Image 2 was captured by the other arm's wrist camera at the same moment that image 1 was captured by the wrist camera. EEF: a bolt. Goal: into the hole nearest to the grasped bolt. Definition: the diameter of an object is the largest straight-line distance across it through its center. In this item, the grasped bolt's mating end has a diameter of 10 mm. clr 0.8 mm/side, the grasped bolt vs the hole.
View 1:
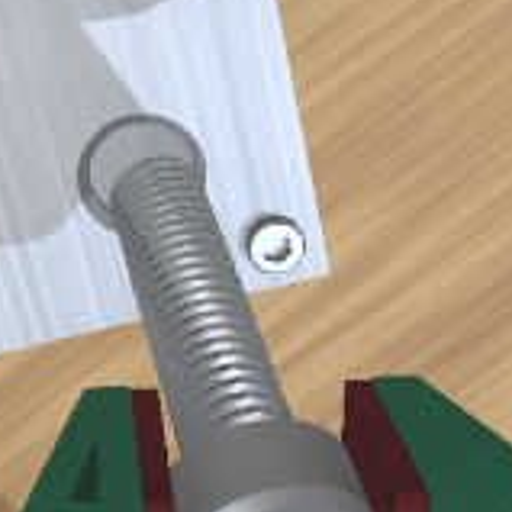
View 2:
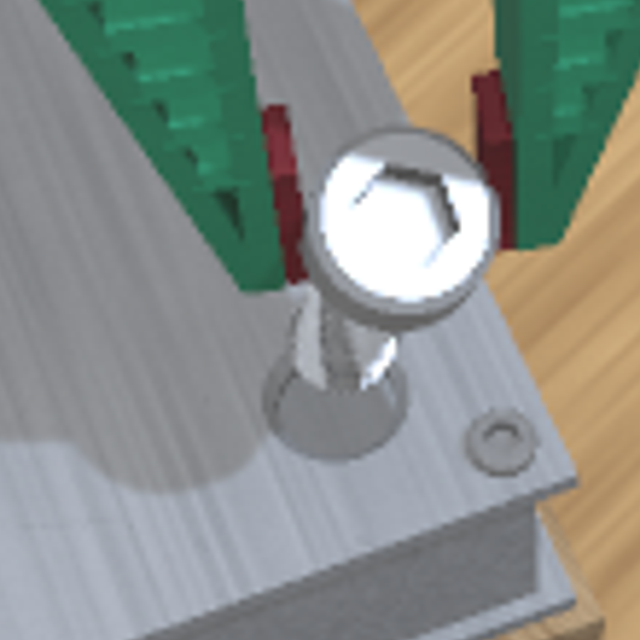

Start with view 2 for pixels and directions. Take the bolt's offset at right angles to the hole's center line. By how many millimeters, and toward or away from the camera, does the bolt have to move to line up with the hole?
0.9 mm toward the camera.
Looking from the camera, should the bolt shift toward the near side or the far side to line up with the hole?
Near side
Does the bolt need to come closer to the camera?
Yes.
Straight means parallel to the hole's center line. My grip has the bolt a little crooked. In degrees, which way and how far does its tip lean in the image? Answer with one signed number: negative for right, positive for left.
8.4°
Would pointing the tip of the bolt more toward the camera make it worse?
No
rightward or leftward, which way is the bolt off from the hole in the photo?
rightward
